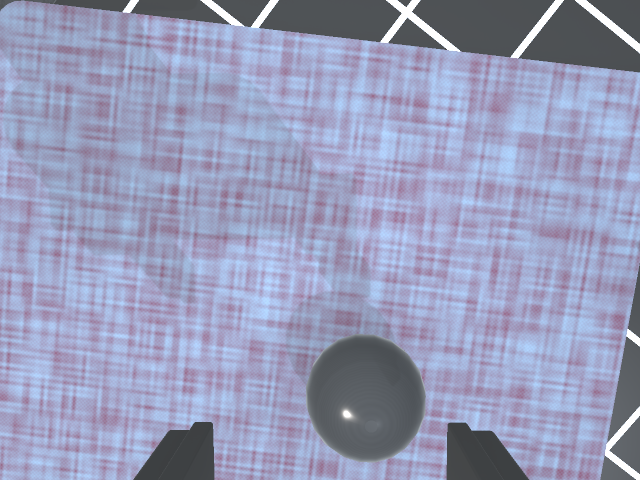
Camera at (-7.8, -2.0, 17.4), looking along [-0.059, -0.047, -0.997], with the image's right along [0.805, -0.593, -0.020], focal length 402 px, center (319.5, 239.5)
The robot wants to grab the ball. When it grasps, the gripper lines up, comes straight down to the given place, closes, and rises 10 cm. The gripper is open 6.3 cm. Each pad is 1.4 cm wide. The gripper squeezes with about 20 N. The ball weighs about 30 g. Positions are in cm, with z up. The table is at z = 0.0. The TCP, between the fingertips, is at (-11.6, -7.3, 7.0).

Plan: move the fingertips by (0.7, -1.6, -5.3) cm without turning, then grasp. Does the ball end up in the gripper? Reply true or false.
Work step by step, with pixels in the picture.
Open fingertips: (288, 394) and (444, 394)
Their height above the table: 1.6 cm
Way in: clear.
The fingers overlap it by 2.9 cm from their tips.
Width at the pads: 4.5 cm
Once gripped, the pads press on it head-on.
Weight: about 30 g
Center of mass: (364, 394), 0.3 cm horizontally from the middle of where it's gripped
The pads can hold that.
Answer: true

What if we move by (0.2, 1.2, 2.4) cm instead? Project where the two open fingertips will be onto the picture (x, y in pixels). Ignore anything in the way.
(155, 468) and (456, 469)

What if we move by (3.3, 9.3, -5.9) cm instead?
(179, 137) and (335, 135)

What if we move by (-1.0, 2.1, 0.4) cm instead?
(132, 416) and (372, 416)

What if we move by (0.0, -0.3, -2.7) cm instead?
(242, 410) and (428, 410)

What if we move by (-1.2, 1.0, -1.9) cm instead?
(183, 410) and (380, 411)

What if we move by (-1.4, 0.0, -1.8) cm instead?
(195, 442) and (392, 443)

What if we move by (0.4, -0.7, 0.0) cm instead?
(242, 462) and (474, 463)
